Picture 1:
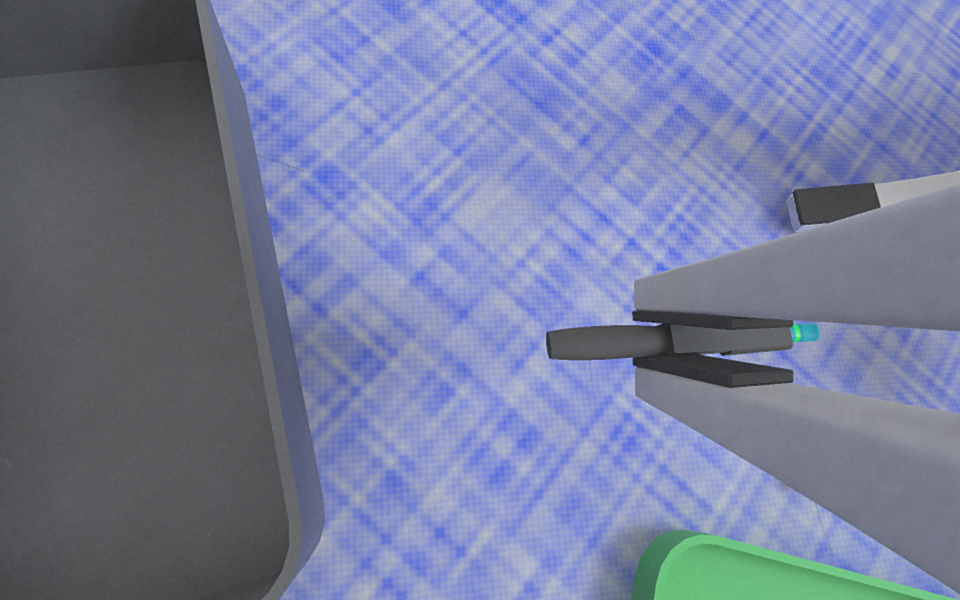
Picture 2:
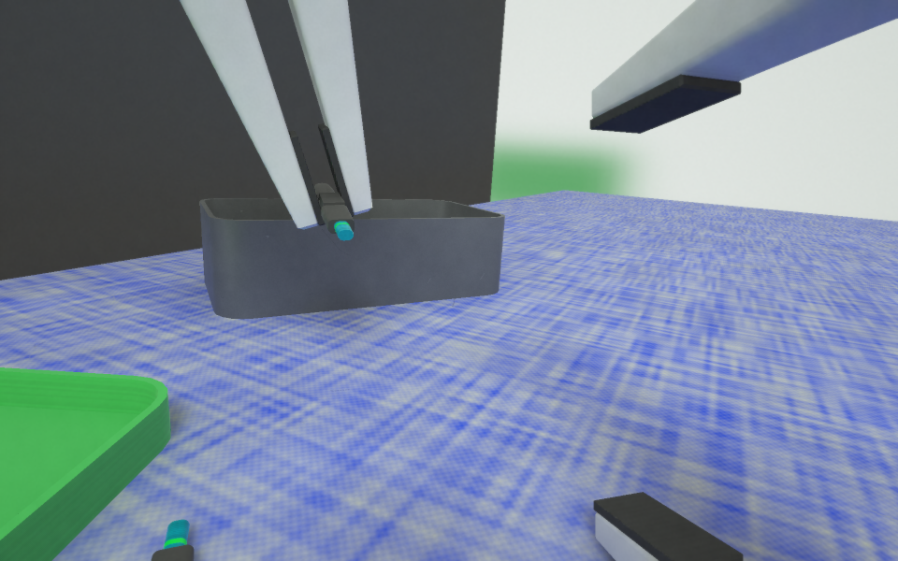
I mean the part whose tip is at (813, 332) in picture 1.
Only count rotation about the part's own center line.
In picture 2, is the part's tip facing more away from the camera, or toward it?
toward
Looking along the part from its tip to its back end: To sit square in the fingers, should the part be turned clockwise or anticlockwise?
anticlockwise
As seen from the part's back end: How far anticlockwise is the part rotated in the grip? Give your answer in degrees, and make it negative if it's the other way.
14
